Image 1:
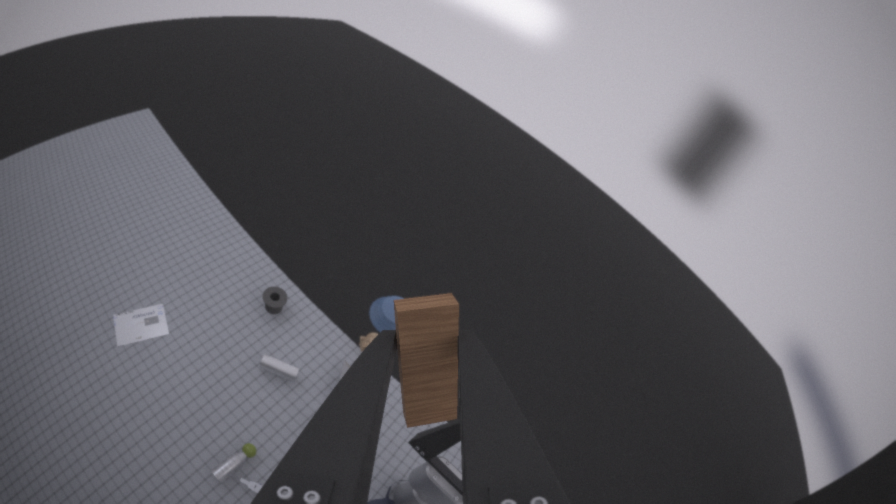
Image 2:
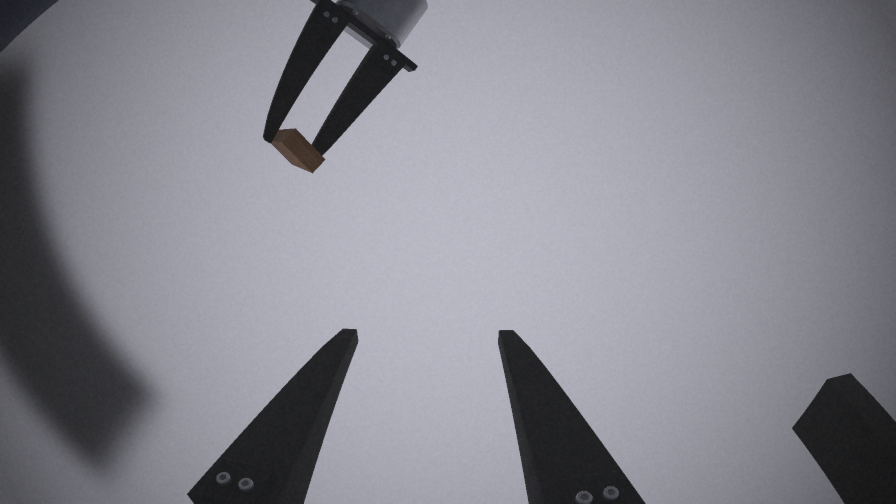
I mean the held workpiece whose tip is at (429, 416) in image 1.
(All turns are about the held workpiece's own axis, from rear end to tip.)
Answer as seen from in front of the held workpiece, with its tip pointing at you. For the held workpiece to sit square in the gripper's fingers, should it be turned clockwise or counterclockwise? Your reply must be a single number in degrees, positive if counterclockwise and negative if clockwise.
15.9
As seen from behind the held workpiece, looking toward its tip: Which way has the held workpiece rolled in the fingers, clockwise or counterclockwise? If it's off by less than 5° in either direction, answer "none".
Counterclockwise
